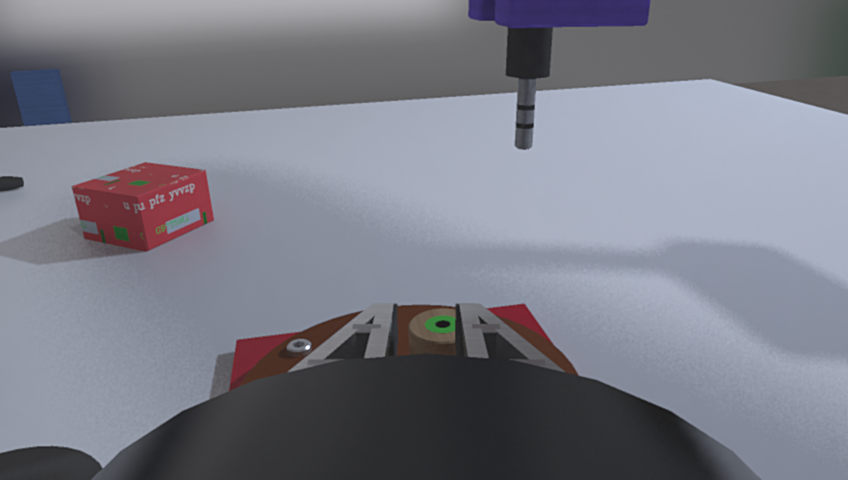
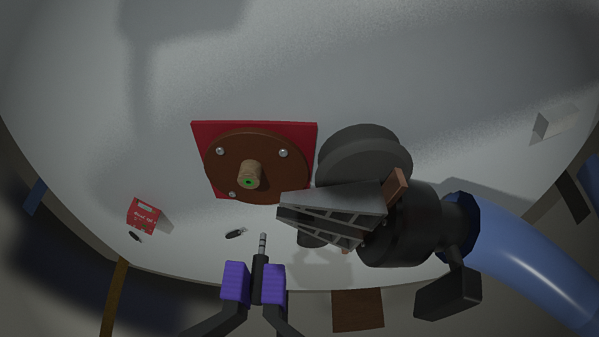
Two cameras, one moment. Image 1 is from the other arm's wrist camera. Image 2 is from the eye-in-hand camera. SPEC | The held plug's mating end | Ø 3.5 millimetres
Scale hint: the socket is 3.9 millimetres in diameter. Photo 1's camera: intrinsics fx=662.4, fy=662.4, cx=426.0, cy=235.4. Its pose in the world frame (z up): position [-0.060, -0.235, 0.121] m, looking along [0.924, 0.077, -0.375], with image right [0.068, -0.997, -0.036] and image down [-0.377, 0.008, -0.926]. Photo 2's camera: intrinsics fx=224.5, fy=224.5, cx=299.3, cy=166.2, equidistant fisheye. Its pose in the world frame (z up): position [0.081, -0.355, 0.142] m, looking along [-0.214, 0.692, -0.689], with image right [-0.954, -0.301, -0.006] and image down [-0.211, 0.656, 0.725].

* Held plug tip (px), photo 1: (523, 148)
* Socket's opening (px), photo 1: (442, 324)
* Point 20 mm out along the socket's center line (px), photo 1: (440, 248)
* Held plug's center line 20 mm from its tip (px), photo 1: (529, 42)
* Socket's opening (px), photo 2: (248, 182)
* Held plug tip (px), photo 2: (263, 233)
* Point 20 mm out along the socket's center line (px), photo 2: (244, 205)
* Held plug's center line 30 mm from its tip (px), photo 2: (258, 286)
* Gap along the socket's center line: 46.8 mm
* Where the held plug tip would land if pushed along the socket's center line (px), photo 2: (270, 170)
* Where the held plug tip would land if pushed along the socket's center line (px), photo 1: (519, 353)
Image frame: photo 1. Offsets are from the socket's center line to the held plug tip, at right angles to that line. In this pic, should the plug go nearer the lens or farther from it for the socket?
Farther
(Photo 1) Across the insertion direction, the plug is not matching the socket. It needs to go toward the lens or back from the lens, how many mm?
Back from the lens, 12.9 mm.
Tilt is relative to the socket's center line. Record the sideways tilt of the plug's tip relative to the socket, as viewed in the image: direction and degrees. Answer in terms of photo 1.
Left, 2°
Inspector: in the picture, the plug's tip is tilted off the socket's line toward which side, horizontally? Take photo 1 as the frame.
Left
